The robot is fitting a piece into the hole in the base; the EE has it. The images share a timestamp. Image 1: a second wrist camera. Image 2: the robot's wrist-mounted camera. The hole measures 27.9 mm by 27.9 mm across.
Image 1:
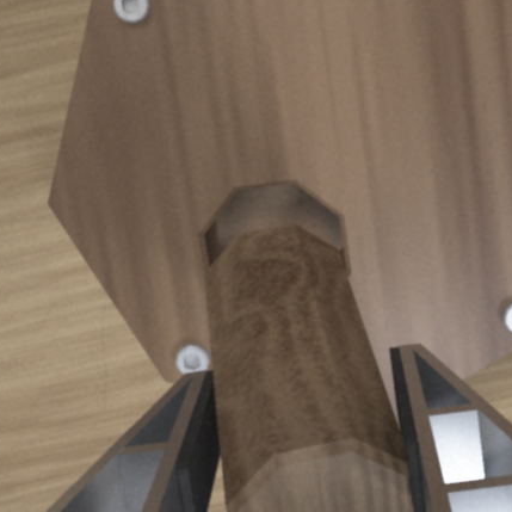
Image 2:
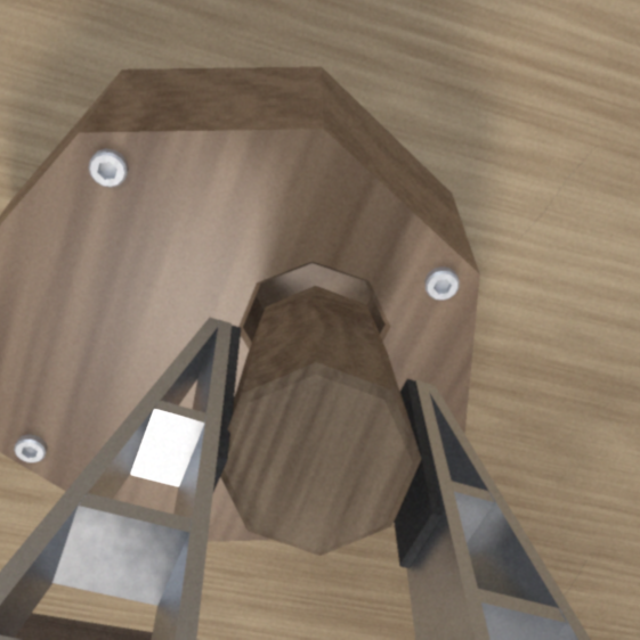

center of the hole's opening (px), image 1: [275, 254]
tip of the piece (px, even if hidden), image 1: [274, 280]
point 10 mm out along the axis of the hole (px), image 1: [273, 268]
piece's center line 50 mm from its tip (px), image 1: [318, 484]
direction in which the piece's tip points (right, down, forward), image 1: [-0.19, -0.47, 0.86]
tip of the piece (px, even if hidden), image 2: [317, 352]
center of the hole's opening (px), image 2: [314, 328]
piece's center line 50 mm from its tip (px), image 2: [318, 448]
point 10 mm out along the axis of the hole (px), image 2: [314, 355]
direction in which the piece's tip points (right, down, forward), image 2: [-0.03, -0.22, 0.98]
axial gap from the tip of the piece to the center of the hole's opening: 0.0115 m
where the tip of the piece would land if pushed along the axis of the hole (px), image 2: [317, 321]
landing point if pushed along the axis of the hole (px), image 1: [277, 262]
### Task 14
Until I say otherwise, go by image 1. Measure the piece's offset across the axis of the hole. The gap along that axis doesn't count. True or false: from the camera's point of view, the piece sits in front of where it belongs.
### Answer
False
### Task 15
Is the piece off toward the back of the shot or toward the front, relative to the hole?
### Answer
Toward the back
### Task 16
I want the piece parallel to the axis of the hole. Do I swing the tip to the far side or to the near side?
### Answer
far side
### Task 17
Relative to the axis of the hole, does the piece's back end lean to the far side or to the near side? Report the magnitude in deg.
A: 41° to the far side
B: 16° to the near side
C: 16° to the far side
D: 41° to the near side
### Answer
C
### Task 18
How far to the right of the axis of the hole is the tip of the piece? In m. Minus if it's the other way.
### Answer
0.0006
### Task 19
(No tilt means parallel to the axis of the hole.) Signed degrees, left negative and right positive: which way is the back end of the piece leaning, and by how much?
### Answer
+12°
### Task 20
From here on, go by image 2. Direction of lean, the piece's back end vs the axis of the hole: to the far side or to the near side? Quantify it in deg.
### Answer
near side, 20°
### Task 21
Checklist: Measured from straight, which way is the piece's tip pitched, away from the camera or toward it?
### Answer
The tip is pitched 20° away from the camera.
